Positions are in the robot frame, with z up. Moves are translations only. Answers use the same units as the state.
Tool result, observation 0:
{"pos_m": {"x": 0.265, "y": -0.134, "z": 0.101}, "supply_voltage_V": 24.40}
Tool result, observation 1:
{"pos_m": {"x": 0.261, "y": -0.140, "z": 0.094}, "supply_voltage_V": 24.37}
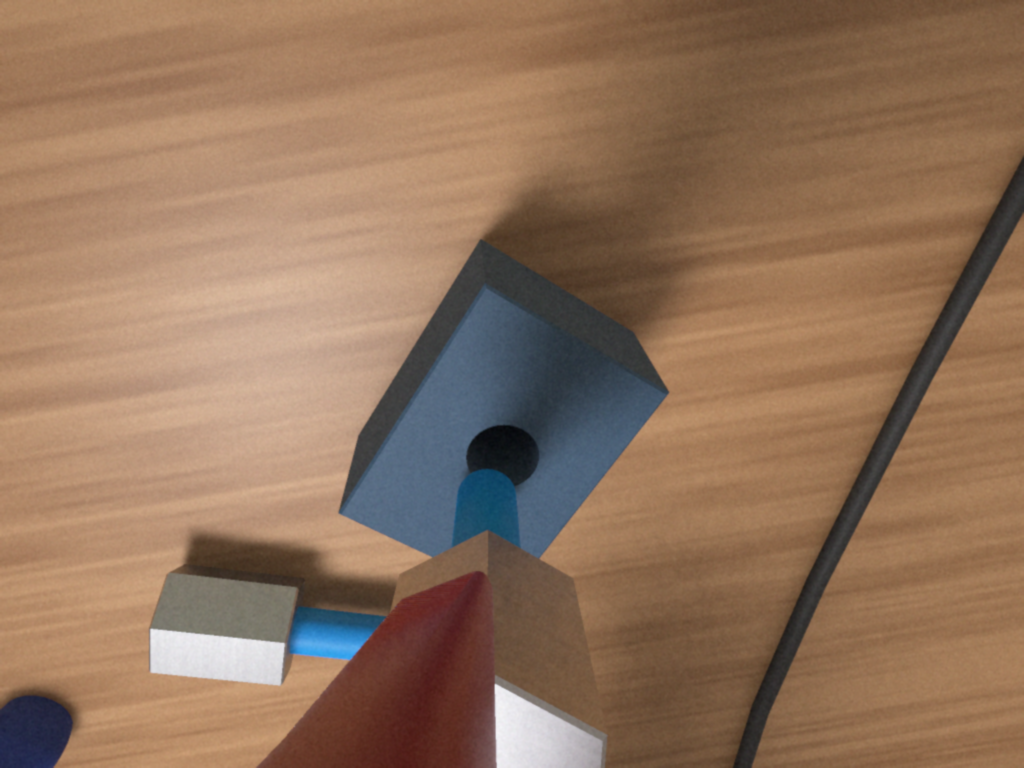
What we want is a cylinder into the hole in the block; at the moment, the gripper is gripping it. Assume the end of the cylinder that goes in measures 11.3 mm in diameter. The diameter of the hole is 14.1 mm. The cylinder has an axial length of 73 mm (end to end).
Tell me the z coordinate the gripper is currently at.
0.094
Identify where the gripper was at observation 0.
{"x": 0.265, "y": -0.134, "z": 0.101}
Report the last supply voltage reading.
24.37 V
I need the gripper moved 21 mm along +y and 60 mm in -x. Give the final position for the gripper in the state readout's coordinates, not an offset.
{"x": 0.201, "y": -0.119, "z": 0.094}
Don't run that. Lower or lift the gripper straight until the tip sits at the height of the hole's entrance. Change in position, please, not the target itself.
{"x": 0.000, "y": 0.000, "z": -0.004}
